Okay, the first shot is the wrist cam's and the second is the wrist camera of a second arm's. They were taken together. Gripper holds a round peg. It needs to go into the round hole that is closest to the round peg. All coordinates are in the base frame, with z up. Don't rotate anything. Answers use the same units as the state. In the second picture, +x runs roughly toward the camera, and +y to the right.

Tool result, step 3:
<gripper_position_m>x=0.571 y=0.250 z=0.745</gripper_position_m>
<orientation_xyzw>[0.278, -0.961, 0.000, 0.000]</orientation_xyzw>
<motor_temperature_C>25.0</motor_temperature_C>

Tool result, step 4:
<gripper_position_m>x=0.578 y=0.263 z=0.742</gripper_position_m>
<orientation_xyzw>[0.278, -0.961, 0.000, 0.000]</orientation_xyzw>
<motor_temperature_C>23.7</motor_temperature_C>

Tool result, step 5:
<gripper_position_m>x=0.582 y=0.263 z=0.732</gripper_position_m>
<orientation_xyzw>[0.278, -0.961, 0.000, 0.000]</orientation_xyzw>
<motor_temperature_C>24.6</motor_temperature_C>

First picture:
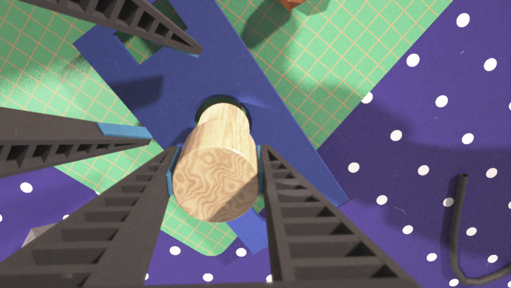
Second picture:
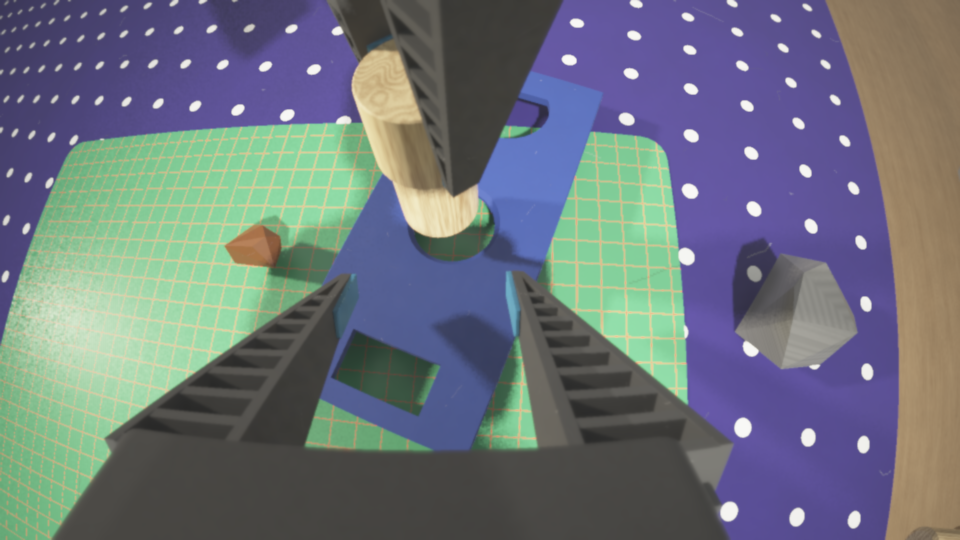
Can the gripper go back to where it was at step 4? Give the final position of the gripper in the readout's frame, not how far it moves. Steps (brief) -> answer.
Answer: Now at x=0.582 y=0.263 z=0.732
Move by x=-0.004 y=0.000 z=0.010
x: 0.582 - 0.004 = 0.578
y: 0.263 + 0.000 = 0.263
z: 0.732 + 0.010 = 0.742
=> x=0.578 y=0.263 z=0.742
